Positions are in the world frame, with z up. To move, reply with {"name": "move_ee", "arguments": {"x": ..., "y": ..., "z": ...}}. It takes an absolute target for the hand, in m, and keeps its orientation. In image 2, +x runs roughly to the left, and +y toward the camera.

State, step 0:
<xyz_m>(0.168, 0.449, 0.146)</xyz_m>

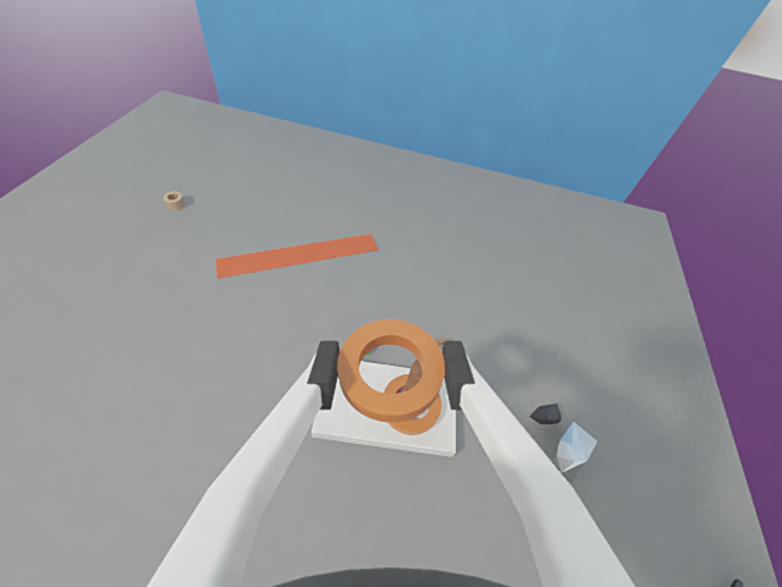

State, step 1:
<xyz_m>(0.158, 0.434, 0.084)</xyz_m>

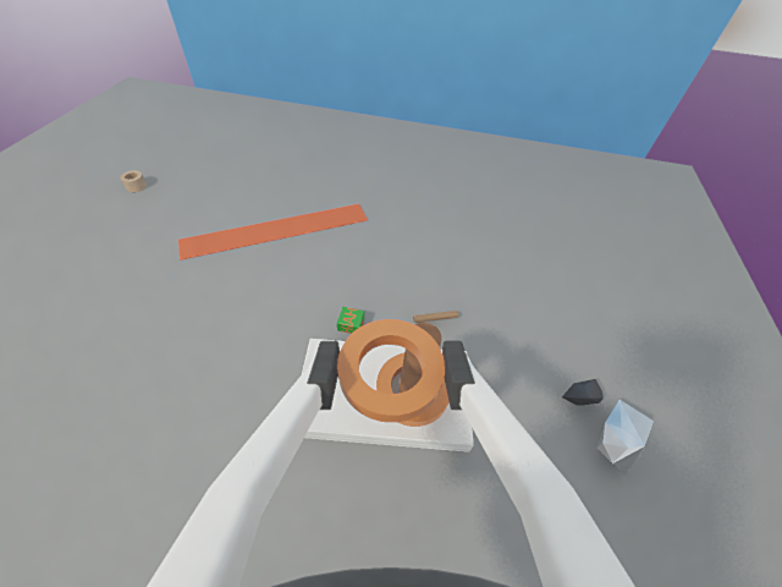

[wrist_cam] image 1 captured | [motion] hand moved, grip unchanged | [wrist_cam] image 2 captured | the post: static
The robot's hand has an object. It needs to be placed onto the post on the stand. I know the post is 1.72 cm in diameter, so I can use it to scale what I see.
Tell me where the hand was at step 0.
(0.168, 0.449, 0.146)
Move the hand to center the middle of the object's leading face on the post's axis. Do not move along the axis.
{"name": "move_ee", "arguments": {"x": 0.142, "y": 0.410, "z": 0.084}}
